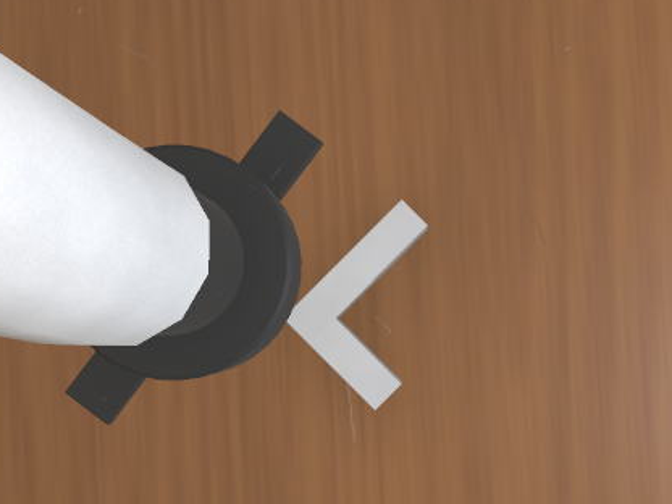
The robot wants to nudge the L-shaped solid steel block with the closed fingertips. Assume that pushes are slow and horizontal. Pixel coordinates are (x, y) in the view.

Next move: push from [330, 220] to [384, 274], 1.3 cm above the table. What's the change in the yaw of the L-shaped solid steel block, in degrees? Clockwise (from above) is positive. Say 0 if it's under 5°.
20
